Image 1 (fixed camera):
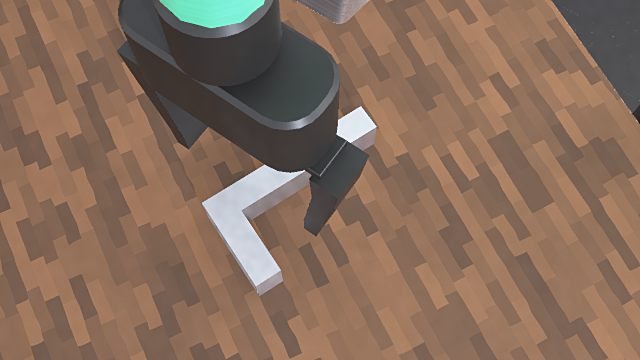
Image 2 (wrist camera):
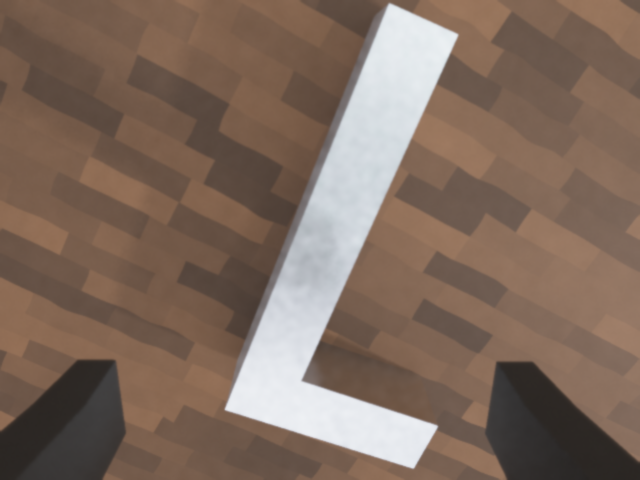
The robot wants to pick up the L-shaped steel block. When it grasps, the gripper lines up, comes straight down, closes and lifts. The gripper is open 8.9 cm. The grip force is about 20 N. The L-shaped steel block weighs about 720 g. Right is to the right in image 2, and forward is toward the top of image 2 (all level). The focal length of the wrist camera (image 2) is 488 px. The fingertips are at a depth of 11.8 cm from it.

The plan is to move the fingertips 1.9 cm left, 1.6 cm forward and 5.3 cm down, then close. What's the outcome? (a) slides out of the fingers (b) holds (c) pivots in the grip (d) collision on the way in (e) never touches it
b

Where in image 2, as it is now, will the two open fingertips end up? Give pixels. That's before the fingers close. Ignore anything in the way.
[116, 257] and [385, 260]
